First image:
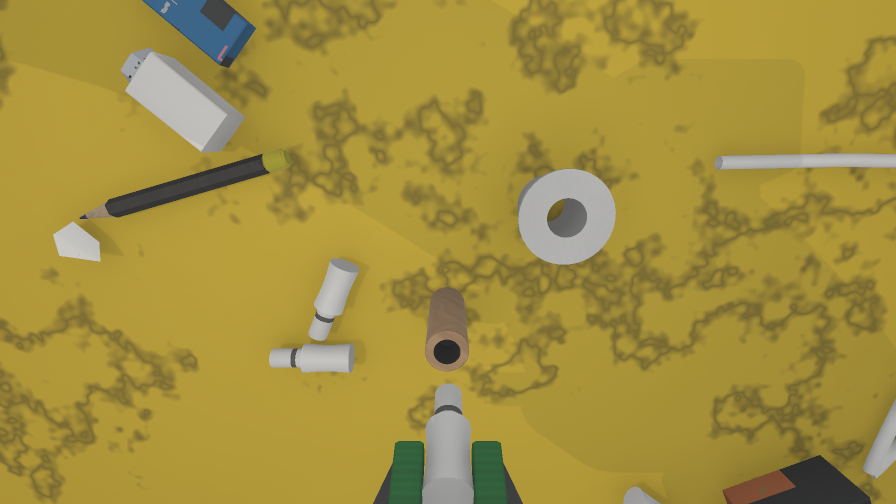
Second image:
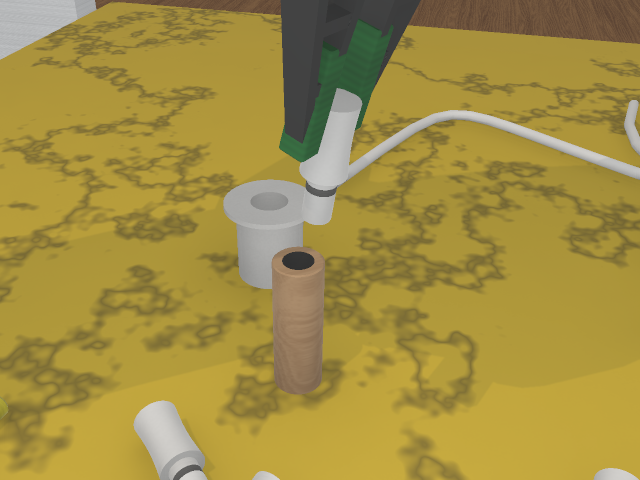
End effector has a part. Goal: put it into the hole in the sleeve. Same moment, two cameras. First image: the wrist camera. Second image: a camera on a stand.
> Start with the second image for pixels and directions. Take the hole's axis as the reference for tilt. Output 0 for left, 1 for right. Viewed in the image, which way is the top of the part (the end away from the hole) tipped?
1

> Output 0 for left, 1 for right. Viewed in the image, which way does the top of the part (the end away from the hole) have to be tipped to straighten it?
0

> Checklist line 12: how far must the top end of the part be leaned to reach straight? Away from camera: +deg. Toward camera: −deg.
5°

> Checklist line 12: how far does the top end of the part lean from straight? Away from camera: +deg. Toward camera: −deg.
-5°

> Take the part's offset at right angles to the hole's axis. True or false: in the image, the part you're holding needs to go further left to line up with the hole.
True

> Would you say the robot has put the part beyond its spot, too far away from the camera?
No

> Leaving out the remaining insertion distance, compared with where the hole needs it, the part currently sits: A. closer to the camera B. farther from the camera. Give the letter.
A
